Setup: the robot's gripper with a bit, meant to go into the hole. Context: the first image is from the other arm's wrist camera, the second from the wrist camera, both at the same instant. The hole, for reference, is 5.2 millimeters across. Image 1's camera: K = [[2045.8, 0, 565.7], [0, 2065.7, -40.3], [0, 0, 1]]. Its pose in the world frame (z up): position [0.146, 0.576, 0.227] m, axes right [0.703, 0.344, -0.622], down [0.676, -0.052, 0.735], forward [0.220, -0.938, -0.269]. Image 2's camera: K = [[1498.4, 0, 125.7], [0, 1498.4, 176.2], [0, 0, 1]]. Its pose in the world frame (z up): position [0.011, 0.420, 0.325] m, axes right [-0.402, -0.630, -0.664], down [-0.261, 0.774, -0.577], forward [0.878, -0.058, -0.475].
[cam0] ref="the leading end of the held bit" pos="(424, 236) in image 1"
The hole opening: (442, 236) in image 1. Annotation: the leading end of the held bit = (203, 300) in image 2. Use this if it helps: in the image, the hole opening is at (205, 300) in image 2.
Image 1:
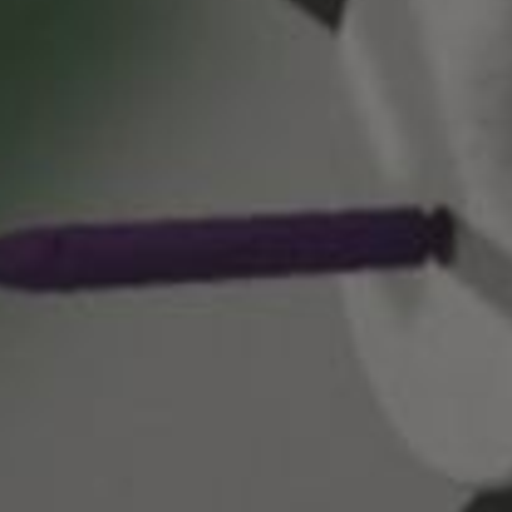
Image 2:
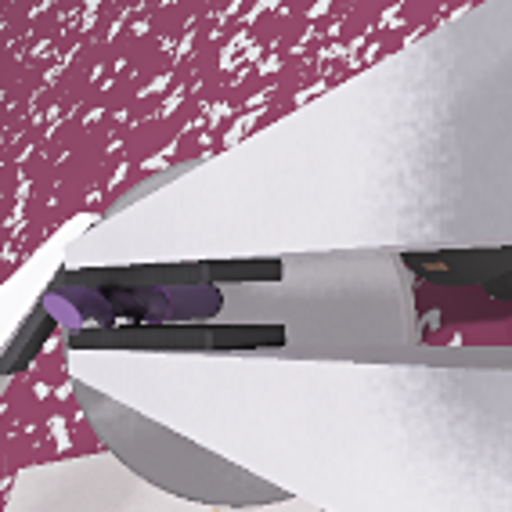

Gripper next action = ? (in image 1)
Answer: It's lined up and straight, so slide it straight in.
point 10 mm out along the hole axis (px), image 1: (329, 243)
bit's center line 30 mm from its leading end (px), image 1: (61, 259)
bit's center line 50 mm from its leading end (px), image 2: (111, 307)
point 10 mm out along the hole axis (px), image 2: (190, 302)
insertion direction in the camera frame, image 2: [0.26, 0.06, 0.96]
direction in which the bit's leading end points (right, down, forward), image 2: [0.26, 0.06, 0.96]
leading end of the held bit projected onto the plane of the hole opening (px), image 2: (206, 300)
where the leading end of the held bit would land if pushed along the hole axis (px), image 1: (441, 235)

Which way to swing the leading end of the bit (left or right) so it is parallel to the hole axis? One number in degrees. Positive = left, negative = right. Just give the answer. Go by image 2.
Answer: 0
